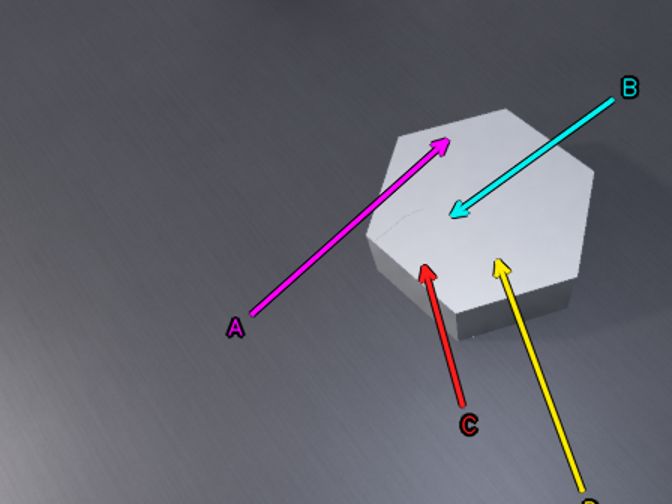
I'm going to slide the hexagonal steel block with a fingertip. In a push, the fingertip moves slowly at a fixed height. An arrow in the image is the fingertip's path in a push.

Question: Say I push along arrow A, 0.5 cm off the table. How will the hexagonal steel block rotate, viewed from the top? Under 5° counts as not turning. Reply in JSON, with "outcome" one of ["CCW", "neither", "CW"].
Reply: {"outcome": "CW"}
